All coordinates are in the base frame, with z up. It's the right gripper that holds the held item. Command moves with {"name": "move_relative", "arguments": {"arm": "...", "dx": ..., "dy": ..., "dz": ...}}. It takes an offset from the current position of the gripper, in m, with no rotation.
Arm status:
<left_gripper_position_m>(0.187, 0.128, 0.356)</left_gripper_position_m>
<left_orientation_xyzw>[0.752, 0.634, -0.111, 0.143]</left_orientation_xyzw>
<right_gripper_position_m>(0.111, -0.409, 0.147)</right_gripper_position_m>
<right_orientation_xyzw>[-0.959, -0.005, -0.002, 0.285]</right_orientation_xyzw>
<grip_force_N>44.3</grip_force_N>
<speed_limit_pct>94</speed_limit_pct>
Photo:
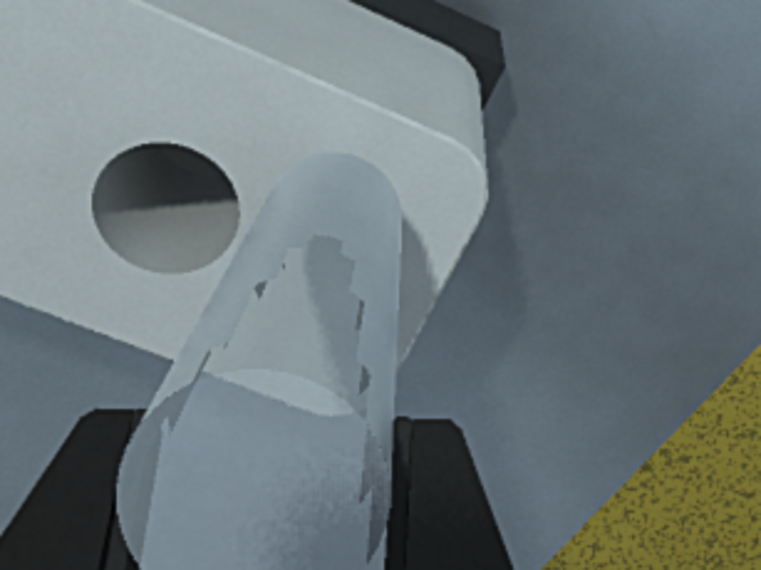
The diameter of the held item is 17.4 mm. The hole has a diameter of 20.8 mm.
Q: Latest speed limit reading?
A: 94%

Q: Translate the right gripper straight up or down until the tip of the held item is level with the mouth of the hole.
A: {"name": "move_relative", "arguments": {"arm": "right", "dx": 0.000, "dy": 0.000, "dz": -0.018}}
